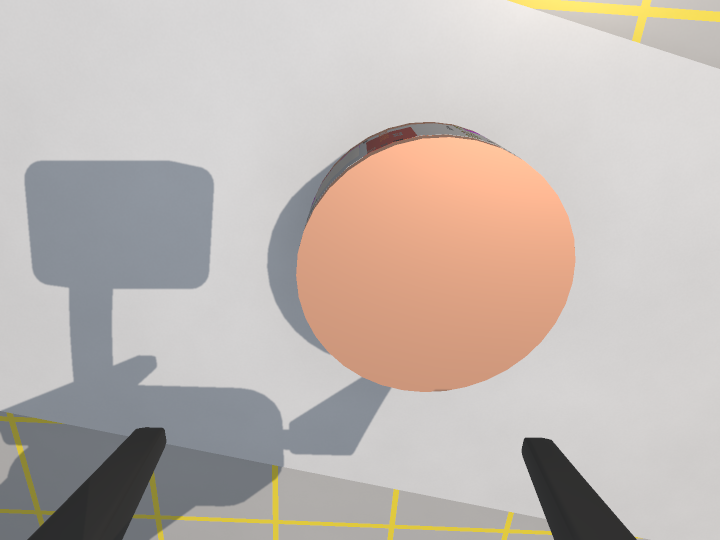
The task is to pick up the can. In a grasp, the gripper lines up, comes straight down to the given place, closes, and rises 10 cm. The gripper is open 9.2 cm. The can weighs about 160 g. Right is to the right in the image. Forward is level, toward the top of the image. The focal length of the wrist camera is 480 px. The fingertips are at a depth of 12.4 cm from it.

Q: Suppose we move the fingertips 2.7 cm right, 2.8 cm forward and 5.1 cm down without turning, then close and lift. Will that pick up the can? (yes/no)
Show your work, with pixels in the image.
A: Open fingertips: (290, 257) and (566, 267)
Their height above the table: 2.2 cm
Way in: clear.
The fingers overlap it by 1.3 cm from their tips.
Width at the pads: 8.4 cm
Once gripped, the pads press on it head-on.
Weight: about 160 g
Center of mass: (427, 257), 0.2 cm horizontally from the middle of where it's gripped
The pads can hold that.
Answer: yes

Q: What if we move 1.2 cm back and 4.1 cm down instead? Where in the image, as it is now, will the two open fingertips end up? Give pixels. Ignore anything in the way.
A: (214, 376) and (481, 384)

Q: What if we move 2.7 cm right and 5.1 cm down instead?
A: (294, 331) and (552, 339)
